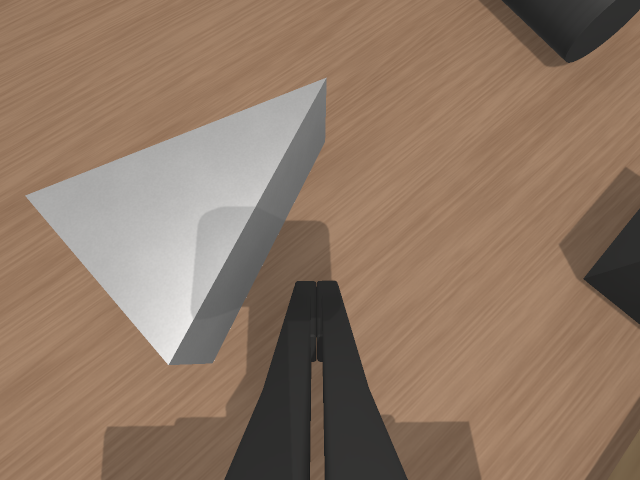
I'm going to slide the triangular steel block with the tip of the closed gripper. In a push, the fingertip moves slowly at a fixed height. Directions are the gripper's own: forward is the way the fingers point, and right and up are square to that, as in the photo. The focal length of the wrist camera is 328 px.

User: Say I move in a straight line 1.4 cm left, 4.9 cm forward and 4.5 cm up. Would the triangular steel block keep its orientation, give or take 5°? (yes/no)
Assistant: no

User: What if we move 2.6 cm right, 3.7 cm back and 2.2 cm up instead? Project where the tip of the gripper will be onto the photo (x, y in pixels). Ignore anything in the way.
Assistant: [412, 307]

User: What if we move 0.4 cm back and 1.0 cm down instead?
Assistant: [316, 318]

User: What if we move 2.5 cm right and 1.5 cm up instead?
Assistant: [382, 260]

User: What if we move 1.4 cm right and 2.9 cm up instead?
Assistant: [354, 226]
